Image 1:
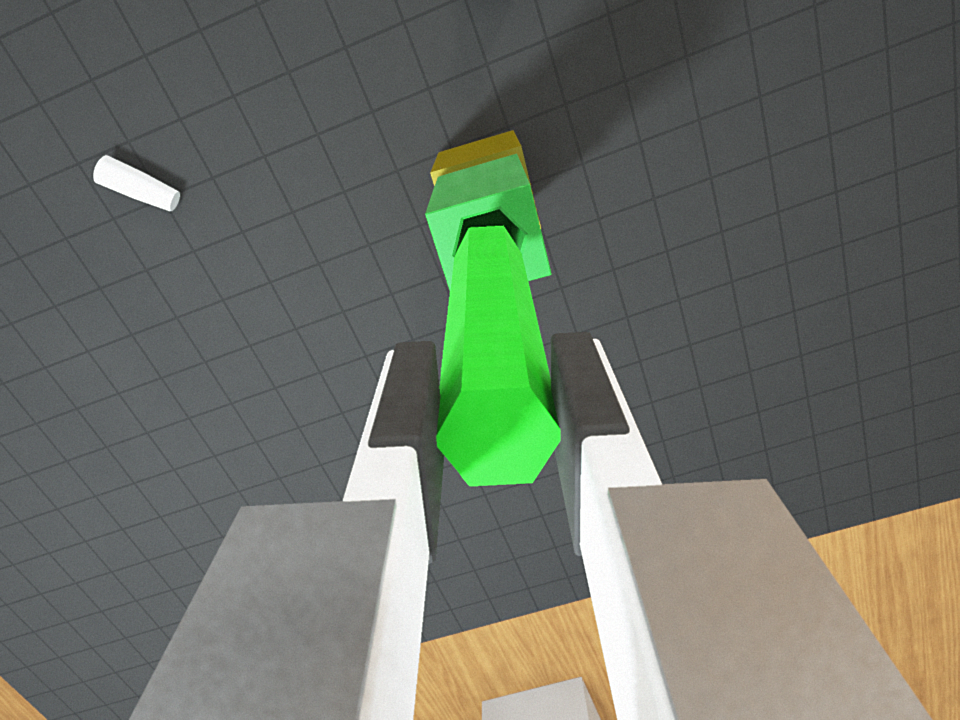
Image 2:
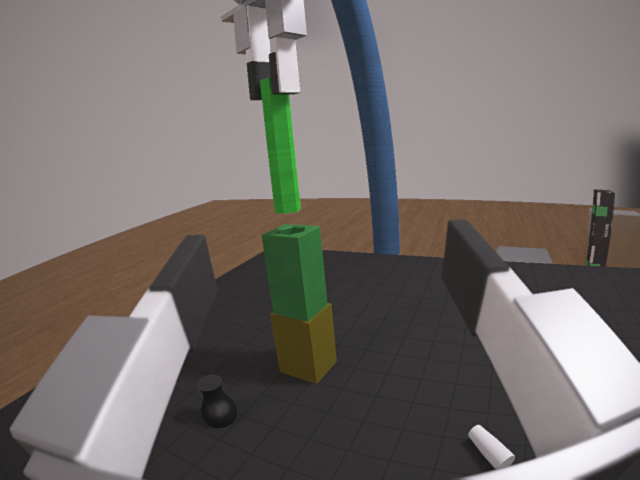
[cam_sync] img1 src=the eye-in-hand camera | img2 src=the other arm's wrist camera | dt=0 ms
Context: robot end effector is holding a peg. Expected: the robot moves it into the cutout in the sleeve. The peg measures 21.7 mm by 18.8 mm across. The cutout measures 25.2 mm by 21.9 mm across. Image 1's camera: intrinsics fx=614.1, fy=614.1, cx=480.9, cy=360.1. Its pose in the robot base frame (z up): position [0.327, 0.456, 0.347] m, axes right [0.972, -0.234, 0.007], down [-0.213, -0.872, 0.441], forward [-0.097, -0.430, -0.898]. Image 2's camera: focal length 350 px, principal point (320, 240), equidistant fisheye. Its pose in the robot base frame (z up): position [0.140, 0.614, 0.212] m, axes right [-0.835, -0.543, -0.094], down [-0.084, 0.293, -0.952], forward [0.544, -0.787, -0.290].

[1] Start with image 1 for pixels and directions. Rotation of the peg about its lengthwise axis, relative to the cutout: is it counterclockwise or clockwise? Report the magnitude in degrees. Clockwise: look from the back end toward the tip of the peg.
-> 12° clockwise
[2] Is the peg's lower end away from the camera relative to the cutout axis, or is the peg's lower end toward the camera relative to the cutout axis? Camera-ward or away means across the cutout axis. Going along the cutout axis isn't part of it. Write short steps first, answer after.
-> Image 1: tip at (487, 255), cutout at (490, 245)
Image 2: tip at (288, 210), cutout at (290, 230)
Let g be the gap along the axis, d the offset away from image 1's camera, and s the offset to the right in image 1
s ≈ -0.9 mm
In image 1 it looks 3.3 mm out along the axis: 0.27 g + 0.96 d + 0.01 s = 3.3
In image 2 it looks 15.8 mm out along the axis: 0.97 g + 0.17 d + 0.19 s = 15.8
Solving: g = 16.7 mm, d = -1.2 mm
So: Toward
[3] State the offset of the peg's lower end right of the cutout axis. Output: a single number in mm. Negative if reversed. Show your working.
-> Tip at (487, 255), cutout at (490, 245)
Gap along the axis ≈ 16.7 mm
Pushed straight in, it lands at (487, 241)
Its miss has a component of 2.6 px left
Scale that way ≈ 2.89 px/mm
Offset = 2.6 / 2.89 = 0.9 mm
So: -0.9
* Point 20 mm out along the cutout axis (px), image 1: (491, 262)
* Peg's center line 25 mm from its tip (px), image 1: (489, 281)
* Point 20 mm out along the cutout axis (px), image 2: (287, 206)
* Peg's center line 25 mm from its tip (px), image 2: (284, 180)
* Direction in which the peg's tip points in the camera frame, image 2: [0.09, 0.95, 0.29]
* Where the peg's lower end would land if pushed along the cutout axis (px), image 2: (290, 230)
